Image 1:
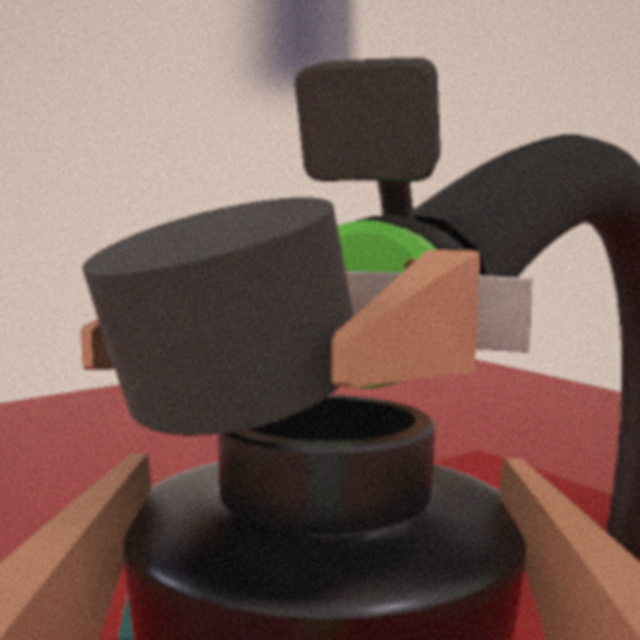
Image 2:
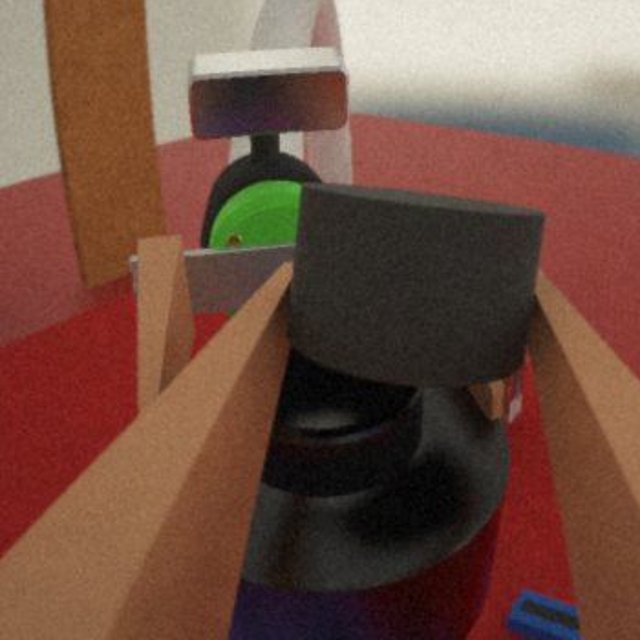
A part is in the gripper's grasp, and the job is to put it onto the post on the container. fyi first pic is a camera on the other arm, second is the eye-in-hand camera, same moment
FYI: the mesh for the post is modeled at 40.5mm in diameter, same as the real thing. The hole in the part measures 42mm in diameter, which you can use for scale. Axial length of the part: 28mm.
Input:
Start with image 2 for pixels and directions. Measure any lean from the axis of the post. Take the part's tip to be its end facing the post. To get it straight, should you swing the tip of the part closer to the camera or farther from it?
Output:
farther

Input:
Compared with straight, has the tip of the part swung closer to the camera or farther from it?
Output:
closer
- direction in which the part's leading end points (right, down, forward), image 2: [-0.12, 0.99, 0.08]
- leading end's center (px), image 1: (242, 373)
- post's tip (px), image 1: (326, 416)

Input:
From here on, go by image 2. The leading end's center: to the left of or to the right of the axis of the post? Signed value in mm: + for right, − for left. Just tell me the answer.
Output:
16.5
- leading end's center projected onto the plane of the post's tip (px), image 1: (243, 410)

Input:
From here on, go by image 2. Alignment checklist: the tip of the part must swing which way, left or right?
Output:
right

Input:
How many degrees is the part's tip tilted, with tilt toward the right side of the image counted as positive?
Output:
-8°
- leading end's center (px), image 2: (405, 344)
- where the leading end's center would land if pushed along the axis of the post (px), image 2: (405, 373)
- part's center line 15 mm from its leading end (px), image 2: (415, 268)
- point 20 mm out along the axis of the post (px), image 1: (327, 308)
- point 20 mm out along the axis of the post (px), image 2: (315, 285)
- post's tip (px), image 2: (321, 373)
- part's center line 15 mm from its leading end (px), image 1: (223, 300)
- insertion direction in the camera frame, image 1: [-0.01, 0.97, 0.23]

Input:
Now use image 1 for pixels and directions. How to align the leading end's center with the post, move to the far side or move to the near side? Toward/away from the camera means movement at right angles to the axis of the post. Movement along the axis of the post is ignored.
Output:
near side

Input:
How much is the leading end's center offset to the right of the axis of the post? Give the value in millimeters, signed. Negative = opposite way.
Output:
-15.7

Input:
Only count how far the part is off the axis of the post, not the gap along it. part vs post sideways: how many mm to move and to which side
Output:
15.7 mm, right
